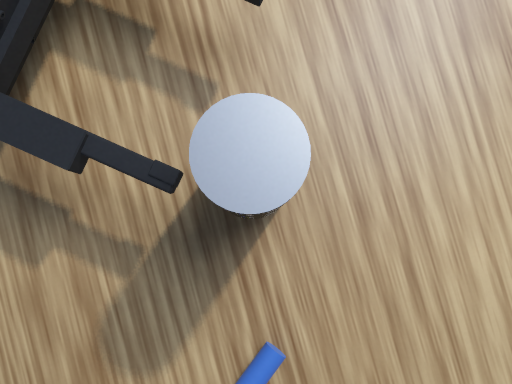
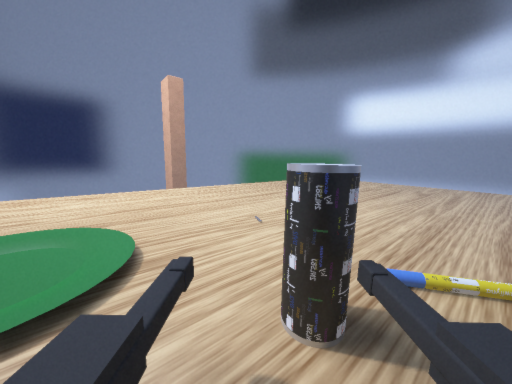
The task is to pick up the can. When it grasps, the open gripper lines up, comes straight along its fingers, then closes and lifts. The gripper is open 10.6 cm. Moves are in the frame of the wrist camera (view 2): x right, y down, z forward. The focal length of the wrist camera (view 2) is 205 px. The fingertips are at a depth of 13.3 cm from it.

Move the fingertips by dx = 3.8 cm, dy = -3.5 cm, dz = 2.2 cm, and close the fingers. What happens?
It's held firmly, and lifts cleanly.

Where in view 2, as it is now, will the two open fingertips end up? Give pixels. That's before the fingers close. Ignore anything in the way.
[253, 209] and [393, 212]

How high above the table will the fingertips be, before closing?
9.9 cm

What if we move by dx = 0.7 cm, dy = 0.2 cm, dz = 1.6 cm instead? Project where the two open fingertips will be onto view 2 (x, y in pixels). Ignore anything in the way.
[210, 262] and [356, 265]

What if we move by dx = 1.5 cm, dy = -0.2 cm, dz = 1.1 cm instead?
[220, 258] and [372, 261]

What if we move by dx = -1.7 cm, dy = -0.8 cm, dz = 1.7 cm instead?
[178, 248] and [323, 251]

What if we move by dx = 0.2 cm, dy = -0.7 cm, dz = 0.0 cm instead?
[196, 256] and [360, 259]
